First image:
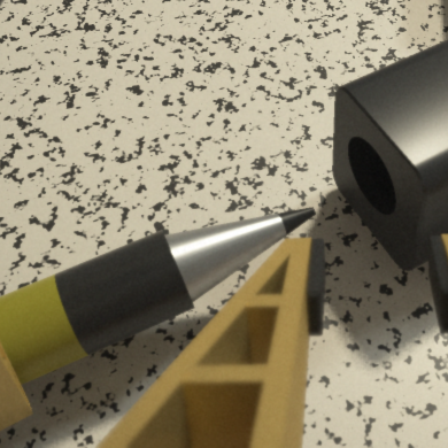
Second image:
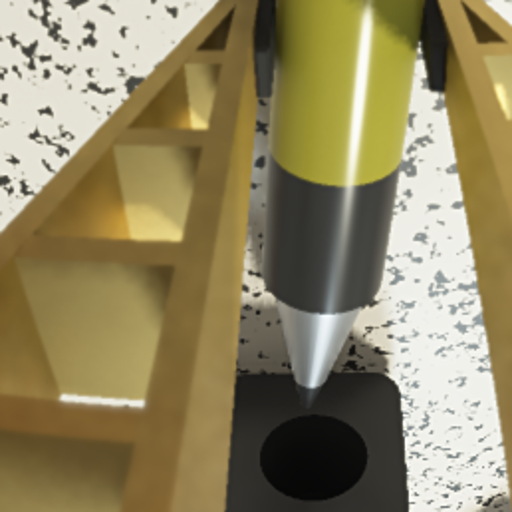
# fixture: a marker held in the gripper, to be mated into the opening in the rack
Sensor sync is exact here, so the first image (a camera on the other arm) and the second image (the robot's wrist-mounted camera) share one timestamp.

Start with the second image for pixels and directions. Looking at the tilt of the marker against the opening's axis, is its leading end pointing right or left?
Left
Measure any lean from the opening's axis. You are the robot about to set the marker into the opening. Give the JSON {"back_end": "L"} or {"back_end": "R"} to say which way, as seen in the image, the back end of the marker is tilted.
{"back_end": "R"}
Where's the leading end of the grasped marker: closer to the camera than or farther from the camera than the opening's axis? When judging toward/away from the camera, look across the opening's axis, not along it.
Farther
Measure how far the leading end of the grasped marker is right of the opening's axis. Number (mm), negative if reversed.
-1
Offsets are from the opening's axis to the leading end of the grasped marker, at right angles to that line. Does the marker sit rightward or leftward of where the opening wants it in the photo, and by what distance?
Leftward, 1 mm
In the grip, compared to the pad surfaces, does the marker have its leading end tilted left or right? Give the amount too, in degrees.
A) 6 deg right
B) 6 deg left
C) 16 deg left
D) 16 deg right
B
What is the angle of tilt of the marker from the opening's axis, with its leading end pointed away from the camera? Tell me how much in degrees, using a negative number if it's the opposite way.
-3
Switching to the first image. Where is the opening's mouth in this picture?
(371,176)
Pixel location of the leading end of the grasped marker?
(314,210)
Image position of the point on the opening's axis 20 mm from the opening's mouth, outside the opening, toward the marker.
(297,212)
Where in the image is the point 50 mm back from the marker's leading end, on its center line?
(101,301)
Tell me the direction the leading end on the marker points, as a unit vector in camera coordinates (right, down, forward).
[0.90, -0.38, 0.23]
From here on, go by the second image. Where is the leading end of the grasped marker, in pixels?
(306,404)
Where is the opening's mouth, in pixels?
(313,456)
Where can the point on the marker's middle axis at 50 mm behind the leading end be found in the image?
(332,182)
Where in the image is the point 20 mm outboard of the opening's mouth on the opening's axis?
(311,397)
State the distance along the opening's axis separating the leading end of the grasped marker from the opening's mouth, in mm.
16 mm
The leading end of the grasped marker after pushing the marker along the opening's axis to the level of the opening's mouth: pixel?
(308,451)
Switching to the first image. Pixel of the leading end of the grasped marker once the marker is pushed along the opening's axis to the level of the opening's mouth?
(373,181)
